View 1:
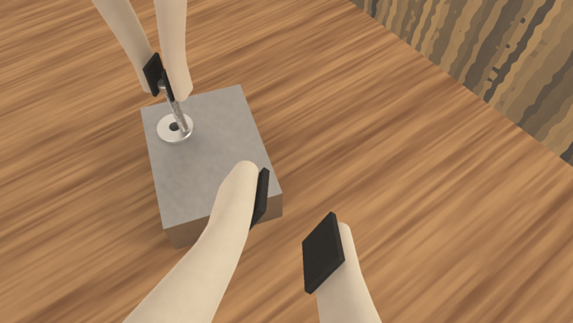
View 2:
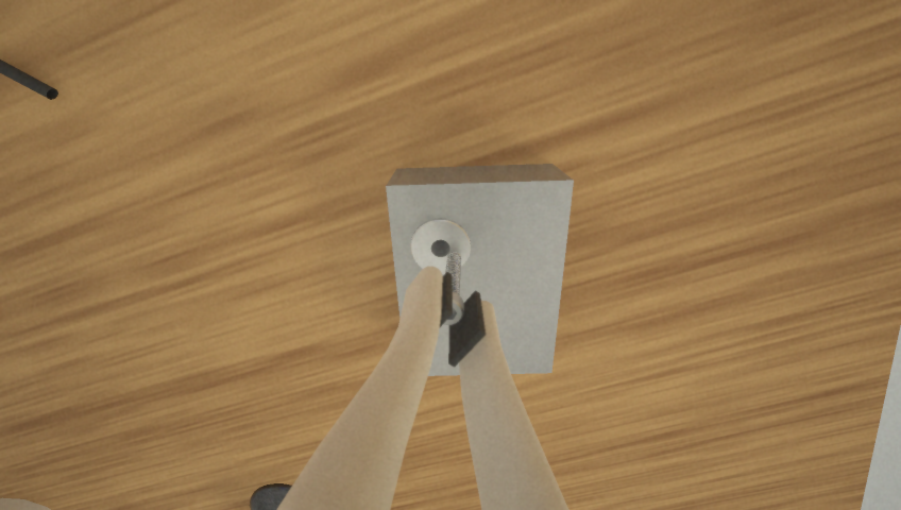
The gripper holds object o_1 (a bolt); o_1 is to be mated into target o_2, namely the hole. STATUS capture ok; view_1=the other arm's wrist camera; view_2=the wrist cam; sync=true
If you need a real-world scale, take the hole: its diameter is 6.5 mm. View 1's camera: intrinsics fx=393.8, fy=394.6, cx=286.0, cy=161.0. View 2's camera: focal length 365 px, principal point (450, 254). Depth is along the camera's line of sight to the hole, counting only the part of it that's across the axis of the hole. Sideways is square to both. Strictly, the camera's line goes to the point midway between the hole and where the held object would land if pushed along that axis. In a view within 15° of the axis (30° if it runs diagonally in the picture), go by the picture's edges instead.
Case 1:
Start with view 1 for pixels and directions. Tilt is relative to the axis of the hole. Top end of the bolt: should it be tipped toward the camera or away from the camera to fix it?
toward

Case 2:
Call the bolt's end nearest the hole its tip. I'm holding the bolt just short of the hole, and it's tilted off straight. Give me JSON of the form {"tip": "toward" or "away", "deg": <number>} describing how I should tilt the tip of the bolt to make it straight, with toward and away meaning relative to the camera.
{"tip": "away", "deg": 2.5}

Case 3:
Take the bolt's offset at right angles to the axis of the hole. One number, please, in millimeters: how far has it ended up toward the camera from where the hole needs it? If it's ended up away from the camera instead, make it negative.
+4.0 mm

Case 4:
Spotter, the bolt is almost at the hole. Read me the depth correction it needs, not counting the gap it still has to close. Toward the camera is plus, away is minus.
-4.0 mm
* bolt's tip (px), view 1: (184, 129)
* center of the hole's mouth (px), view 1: (174, 126)
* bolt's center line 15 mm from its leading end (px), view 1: (176, 110)
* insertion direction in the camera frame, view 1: [-0.01, 0.55, 0.83]
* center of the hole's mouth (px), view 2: (440, 248)
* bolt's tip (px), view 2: (454, 258)
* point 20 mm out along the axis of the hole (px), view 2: (438, 276)
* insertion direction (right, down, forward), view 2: [0.00, -0.42, 0.91]
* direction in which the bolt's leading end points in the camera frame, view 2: [0.05, -0.39, 0.92]
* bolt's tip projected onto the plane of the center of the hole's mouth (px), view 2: (454, 258)
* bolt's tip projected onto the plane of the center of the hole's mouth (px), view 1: (184, 129)
